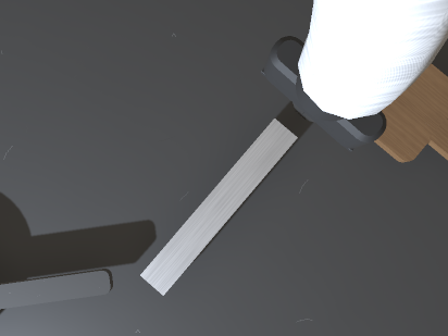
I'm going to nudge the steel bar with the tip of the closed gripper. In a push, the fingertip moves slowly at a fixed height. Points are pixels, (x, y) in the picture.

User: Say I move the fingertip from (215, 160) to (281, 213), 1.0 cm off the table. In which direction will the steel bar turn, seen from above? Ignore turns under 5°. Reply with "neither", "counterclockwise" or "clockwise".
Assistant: clockwise
